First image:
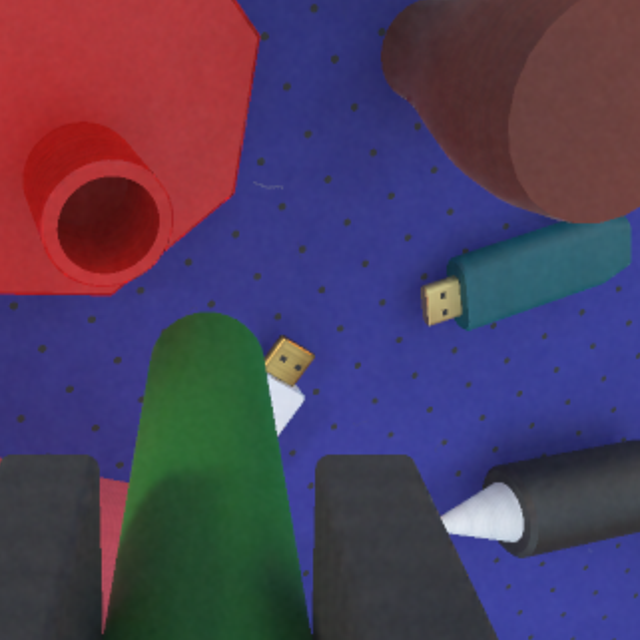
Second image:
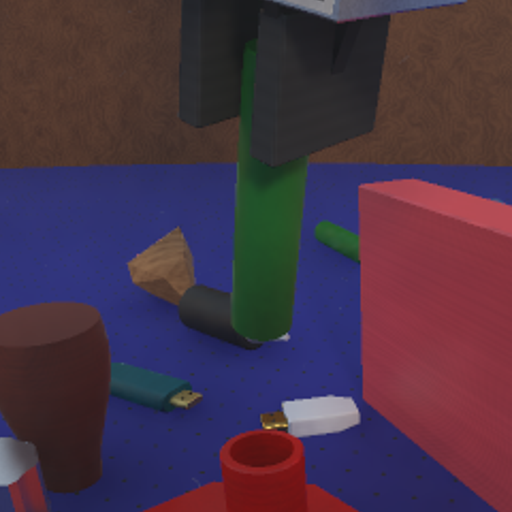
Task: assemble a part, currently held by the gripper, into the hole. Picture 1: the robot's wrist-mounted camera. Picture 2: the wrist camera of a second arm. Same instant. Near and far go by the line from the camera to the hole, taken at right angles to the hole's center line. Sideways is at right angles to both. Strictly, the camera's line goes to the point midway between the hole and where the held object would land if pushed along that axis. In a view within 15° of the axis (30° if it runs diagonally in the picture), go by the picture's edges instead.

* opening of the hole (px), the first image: [109, 225]
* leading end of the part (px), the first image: [207, 366]
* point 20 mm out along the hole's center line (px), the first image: [145, 287]
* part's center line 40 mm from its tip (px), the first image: [207, 600]
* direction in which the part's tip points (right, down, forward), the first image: [0.00, -0.18, 0.98]
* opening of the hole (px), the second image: [261, 449]
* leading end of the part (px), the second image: [261, 321]
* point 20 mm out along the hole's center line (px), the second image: [254, 362]
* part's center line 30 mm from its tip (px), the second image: [270, 193]
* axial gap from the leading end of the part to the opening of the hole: 25.0 mm
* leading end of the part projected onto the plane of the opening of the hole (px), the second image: [269, 426]
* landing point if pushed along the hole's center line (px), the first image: [151, 277]

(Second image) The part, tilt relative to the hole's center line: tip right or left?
left

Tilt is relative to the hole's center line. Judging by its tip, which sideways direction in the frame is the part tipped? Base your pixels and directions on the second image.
Left

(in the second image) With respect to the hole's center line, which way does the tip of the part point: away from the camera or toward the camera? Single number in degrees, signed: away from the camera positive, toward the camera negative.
18

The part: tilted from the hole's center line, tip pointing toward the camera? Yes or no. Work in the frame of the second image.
no

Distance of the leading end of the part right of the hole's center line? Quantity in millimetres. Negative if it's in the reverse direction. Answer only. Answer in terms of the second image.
2.1

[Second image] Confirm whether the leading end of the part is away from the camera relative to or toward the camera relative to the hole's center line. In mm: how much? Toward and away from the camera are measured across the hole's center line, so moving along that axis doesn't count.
away, 9.6 mm

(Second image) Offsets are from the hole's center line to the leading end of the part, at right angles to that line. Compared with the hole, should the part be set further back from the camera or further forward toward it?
Further forward
